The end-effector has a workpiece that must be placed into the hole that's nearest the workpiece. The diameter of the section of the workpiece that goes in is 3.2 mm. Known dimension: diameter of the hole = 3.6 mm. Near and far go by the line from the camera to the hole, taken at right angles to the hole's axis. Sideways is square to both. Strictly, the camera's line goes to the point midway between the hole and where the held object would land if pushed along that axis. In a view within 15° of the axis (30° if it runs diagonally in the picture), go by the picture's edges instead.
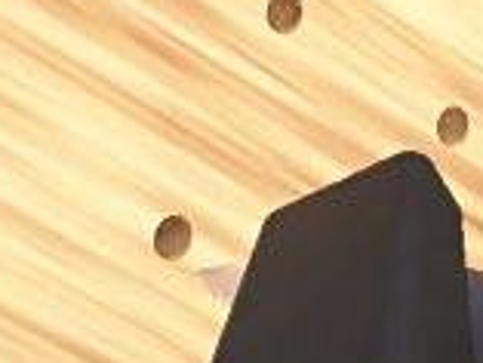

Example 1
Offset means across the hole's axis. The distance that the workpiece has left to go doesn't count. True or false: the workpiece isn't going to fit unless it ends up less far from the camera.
True
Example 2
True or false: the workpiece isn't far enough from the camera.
False
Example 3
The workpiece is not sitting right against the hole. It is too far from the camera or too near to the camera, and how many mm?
Too far from the camera, by 1 mm.
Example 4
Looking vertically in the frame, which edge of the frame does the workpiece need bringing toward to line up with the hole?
The top edge
